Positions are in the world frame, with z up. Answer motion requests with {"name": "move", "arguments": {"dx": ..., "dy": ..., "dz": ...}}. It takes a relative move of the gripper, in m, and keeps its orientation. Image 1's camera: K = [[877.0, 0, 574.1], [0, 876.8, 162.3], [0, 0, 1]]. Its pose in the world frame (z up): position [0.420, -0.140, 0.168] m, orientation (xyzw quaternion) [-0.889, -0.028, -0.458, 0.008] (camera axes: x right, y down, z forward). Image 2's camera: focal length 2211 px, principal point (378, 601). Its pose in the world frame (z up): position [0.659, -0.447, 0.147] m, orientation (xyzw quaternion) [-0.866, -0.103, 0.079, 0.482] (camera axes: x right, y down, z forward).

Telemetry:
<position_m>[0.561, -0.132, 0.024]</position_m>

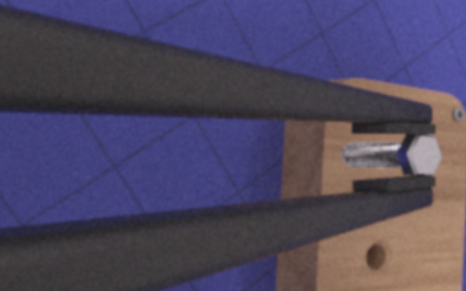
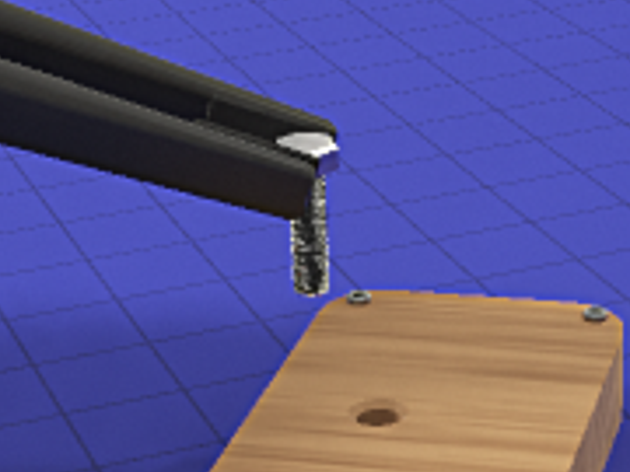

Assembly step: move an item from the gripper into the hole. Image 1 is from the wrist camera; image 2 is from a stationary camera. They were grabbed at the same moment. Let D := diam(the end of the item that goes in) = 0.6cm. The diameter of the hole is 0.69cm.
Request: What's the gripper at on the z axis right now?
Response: 0.024

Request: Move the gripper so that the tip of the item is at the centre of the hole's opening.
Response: {"name": "move", "arguments": {"dx": 0.017, "dy": -0.025, "dz": -0.008}}
